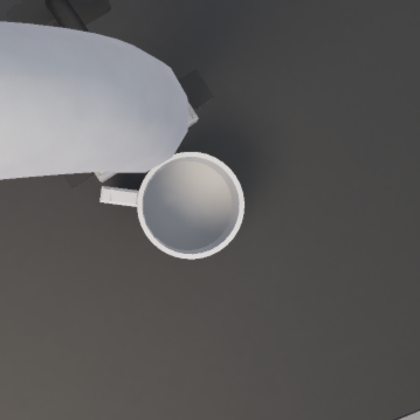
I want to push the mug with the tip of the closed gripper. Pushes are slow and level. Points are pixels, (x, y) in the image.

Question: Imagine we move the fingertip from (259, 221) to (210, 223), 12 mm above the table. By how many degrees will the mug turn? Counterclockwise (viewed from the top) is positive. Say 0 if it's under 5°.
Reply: -19
